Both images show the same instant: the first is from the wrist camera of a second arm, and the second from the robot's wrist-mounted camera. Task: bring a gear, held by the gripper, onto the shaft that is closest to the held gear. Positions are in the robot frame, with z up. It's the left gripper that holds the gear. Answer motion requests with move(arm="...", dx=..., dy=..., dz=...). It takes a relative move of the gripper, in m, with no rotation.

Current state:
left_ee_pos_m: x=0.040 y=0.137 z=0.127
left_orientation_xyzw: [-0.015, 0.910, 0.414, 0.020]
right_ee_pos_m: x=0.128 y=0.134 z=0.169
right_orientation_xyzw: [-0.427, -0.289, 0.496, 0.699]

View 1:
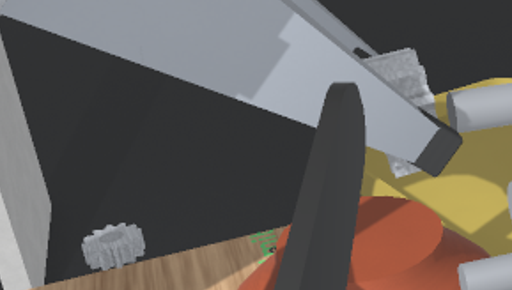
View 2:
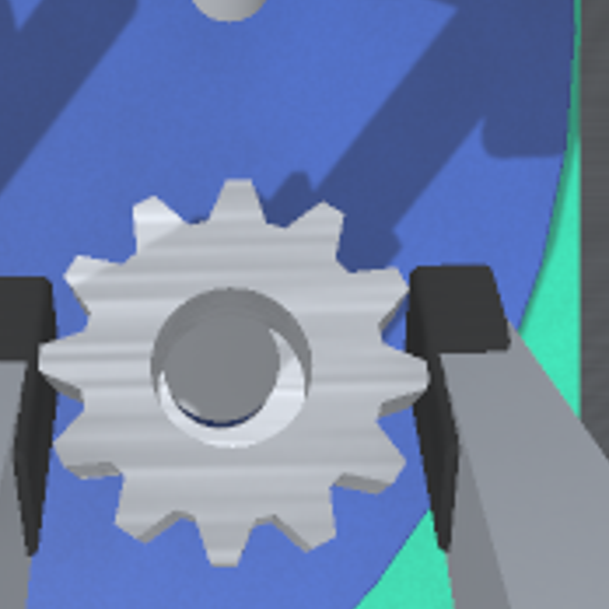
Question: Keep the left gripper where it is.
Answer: move(arm="left", dx=0.000, dy=0.000, dz=0.000)
